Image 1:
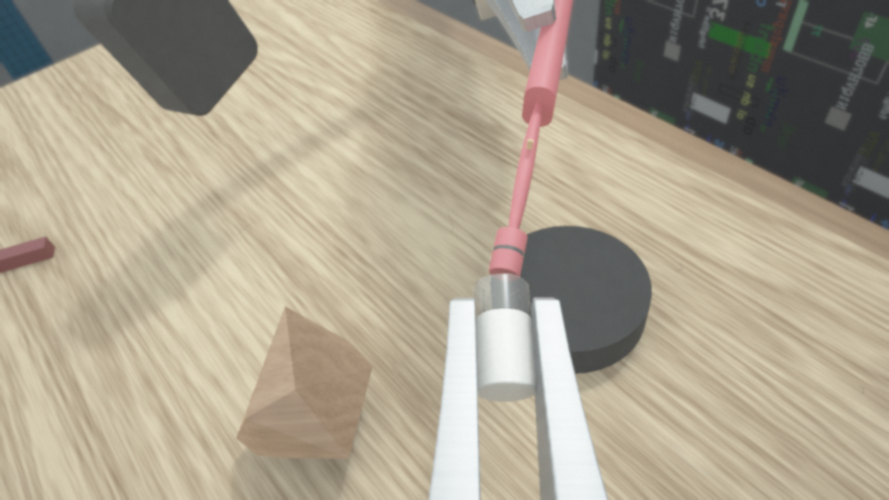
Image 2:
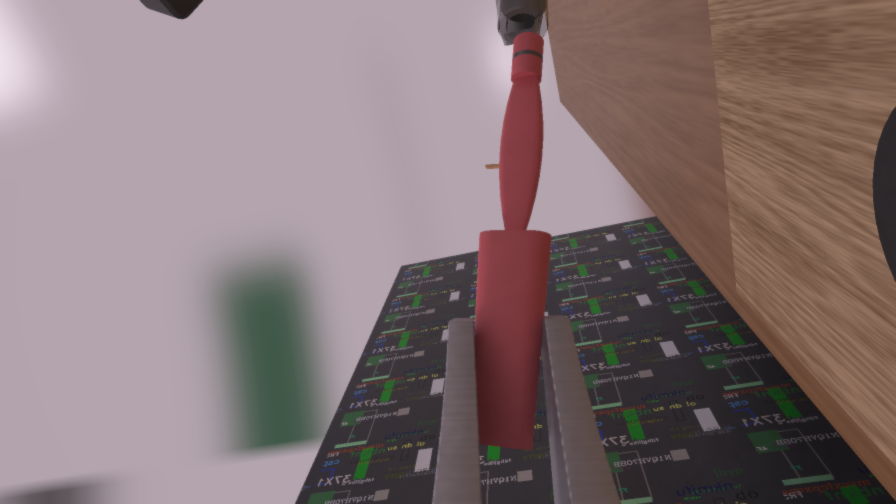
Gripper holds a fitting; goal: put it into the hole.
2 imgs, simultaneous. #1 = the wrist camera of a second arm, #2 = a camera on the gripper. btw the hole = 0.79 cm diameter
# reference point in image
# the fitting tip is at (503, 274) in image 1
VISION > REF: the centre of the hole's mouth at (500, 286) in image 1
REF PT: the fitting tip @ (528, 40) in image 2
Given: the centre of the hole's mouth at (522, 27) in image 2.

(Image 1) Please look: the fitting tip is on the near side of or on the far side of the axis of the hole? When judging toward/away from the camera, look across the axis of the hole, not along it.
Far side

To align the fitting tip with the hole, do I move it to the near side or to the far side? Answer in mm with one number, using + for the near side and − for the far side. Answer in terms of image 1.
+1.4

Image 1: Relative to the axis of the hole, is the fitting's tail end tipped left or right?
Right

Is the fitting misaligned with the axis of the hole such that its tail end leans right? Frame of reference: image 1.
Yes

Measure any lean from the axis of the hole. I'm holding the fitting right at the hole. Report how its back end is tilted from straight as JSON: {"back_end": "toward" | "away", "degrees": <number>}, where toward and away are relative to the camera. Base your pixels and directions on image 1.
{"back_end": "toward", "degrees": 5}

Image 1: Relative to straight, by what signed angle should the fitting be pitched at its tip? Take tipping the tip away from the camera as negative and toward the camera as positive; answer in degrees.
+5°

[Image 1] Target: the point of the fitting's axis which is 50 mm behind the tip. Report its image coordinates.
(539, 101)

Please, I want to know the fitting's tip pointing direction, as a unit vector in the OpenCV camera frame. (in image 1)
[-0.23, 0.88, -0.42]

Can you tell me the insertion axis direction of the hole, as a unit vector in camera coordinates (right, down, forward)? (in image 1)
[-0.01, 0.85, -0.53]

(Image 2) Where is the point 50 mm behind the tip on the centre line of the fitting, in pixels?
(514, 244)

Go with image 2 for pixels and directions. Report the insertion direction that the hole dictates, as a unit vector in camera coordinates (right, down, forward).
[0.07, -0.88, 0.47]

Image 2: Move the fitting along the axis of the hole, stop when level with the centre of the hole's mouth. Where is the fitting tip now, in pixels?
(528, 29)

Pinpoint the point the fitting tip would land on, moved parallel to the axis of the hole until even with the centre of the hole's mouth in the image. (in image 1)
(504, 289)
